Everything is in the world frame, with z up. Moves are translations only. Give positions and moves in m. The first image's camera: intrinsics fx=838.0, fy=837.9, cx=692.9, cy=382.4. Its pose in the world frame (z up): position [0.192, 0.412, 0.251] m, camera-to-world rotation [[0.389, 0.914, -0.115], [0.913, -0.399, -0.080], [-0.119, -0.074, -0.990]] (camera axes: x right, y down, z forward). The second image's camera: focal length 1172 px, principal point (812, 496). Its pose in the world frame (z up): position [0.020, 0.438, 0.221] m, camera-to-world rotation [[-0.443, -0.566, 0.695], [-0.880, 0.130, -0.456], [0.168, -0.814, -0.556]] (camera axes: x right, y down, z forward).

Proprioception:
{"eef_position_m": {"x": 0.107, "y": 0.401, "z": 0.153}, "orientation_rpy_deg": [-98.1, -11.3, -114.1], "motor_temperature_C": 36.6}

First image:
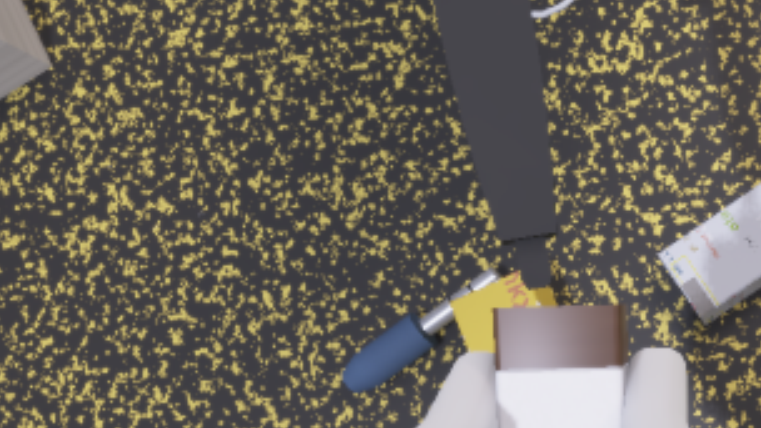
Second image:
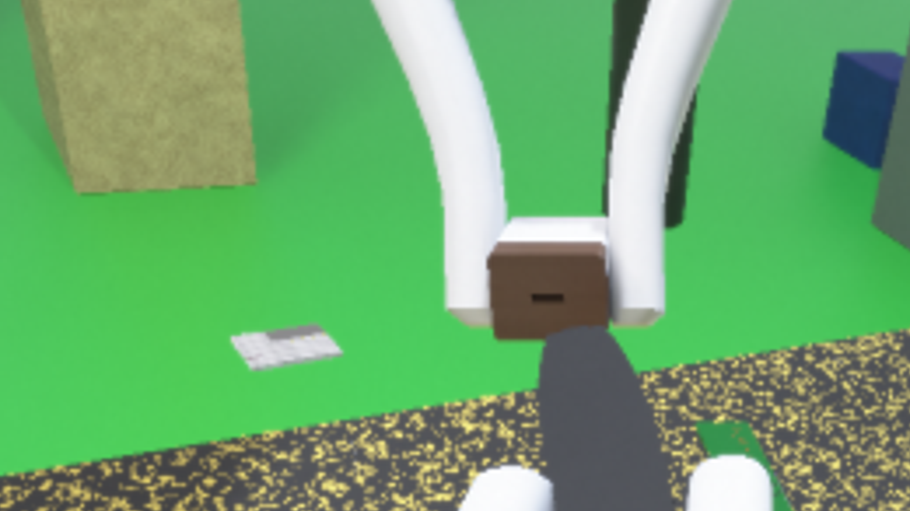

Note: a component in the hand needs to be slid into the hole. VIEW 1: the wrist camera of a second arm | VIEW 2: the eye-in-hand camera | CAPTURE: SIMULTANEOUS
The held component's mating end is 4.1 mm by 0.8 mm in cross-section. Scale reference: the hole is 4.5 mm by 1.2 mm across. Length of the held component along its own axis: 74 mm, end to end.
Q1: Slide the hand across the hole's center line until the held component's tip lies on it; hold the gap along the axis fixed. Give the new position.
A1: {"x": 0.109, "y": 0.405, "z": 0.156}
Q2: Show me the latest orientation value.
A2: [-98.1, -11.3, -114.1]
